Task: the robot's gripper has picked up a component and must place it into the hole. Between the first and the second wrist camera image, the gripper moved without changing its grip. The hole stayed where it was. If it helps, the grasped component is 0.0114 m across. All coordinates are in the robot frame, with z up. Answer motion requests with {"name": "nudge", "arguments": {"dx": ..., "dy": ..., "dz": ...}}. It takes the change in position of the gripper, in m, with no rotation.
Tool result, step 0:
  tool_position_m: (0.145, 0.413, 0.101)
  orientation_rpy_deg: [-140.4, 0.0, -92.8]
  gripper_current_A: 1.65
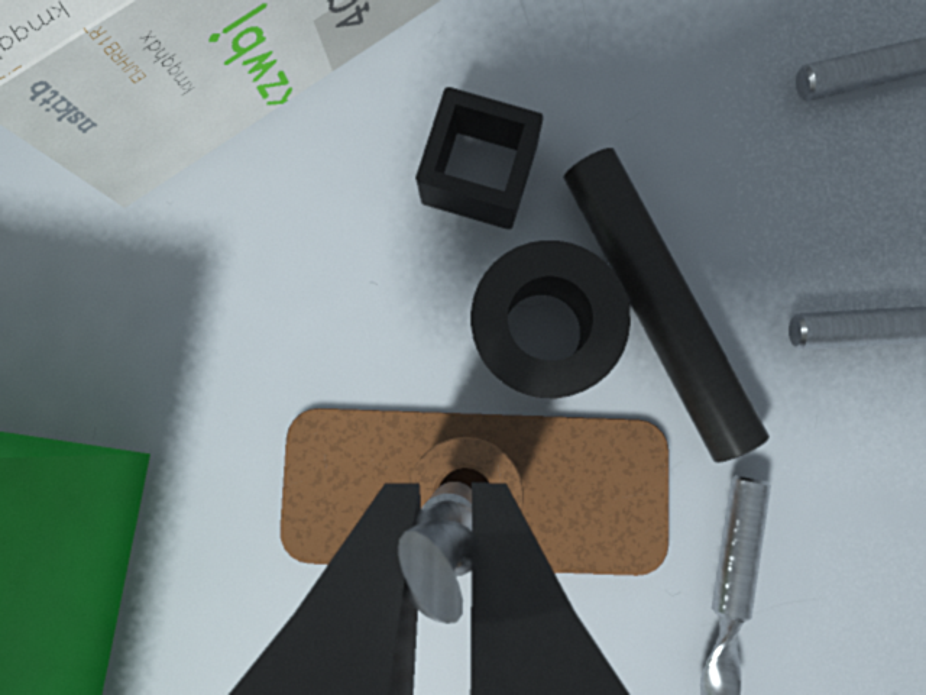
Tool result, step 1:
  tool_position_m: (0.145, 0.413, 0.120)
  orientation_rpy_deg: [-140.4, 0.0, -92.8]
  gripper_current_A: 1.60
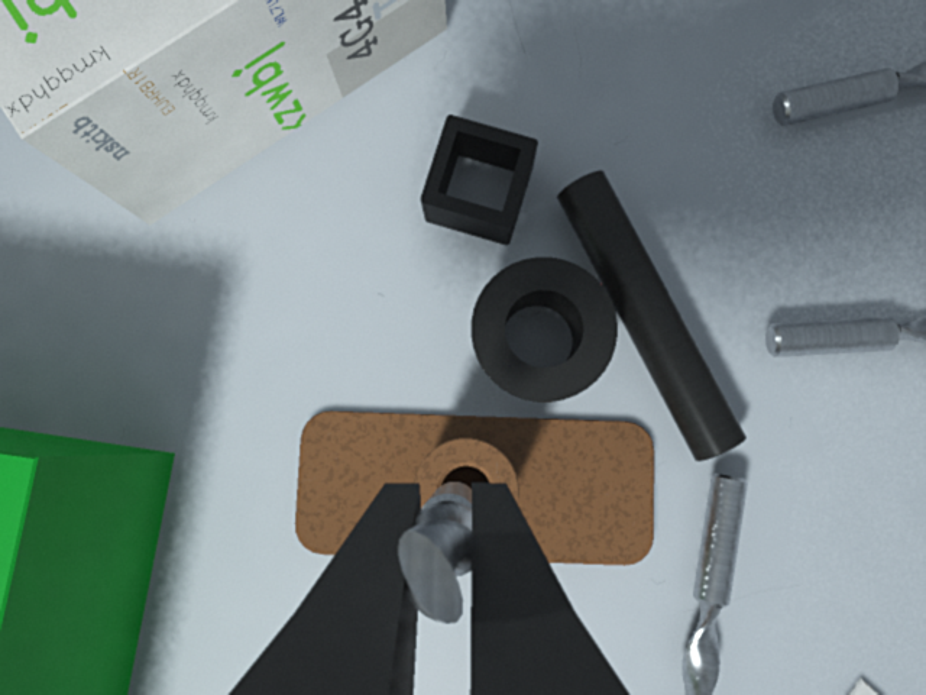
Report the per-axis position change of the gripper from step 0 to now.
(0.000, 0.000, 0.019)
